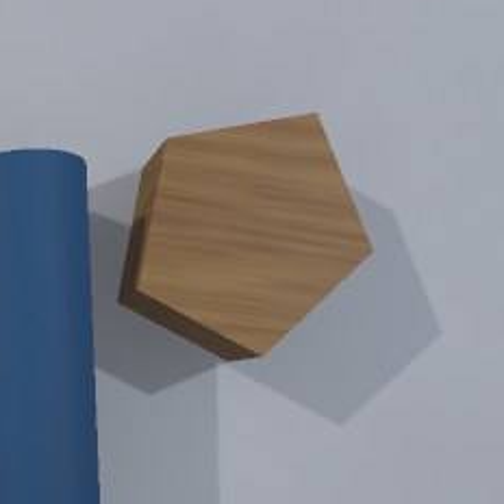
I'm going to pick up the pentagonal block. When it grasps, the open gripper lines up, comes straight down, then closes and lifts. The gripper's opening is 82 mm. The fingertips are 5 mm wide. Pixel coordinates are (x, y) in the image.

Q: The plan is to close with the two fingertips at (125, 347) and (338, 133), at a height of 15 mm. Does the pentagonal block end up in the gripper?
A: Yes.
